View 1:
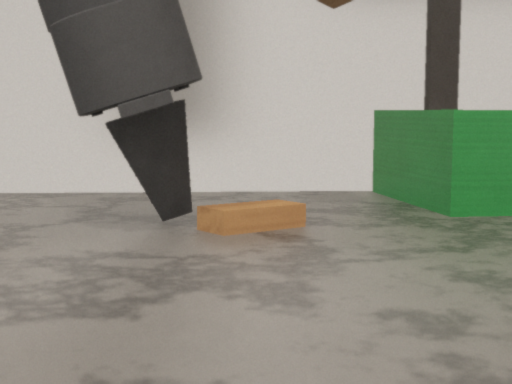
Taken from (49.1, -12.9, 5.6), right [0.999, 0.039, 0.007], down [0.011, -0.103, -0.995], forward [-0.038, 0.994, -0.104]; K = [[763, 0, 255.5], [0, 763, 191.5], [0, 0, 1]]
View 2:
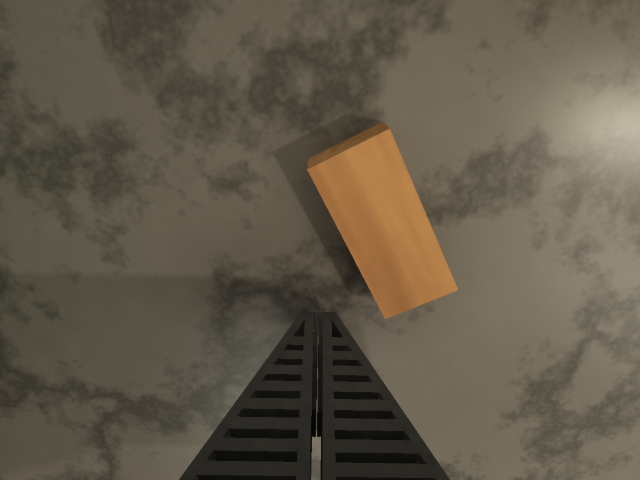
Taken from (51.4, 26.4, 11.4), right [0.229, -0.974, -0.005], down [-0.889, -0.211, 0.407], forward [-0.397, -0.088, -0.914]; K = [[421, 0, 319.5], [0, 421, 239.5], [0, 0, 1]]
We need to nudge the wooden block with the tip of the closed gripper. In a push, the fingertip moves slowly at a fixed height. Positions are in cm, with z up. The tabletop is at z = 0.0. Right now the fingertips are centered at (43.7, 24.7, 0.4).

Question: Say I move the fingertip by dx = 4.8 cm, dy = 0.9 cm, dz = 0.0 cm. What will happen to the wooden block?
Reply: It slides, and turns clockwise by about 20° (seen from above).

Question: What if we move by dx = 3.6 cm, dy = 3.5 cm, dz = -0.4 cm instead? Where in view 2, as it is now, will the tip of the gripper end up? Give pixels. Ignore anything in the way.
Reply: (225, 191)

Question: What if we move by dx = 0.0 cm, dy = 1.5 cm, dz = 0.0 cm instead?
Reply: (270, 317)

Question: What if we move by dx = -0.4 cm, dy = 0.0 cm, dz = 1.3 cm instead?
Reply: (314, 366)
